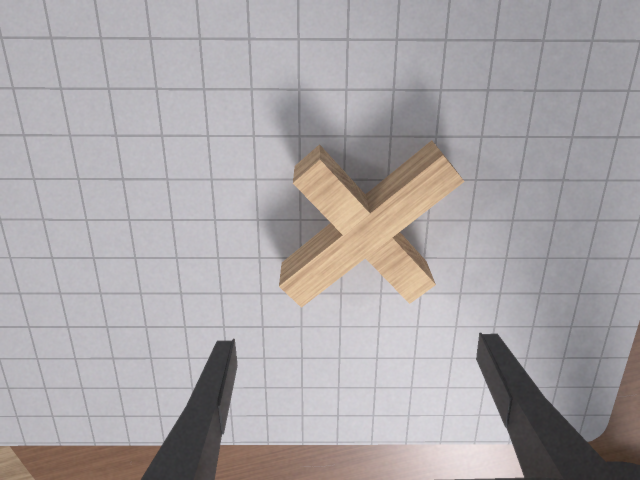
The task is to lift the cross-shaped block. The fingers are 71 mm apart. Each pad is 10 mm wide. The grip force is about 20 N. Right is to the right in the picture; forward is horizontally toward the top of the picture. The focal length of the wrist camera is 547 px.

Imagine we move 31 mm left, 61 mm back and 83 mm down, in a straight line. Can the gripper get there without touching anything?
Yes.

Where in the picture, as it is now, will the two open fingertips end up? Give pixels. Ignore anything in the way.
[202, 350] and [350, 347]

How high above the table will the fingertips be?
43 mm

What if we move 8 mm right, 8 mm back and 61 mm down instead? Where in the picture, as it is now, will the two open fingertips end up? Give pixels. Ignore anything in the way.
[277, 274] and [454, 269]

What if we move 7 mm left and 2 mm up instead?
[211, 355] and [455, 349]

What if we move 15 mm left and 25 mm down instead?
[201, 306] and [413, 300]

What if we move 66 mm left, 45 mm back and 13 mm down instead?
[61, 433] and [263, 428]

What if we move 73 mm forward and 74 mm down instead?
[249, 61] and [446, 56]

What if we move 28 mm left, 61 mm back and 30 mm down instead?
[184, 433] and [365, 429]

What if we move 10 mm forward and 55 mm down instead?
[253, 241] and [441, 236]

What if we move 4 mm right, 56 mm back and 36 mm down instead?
[267, 411] and [445, 406]
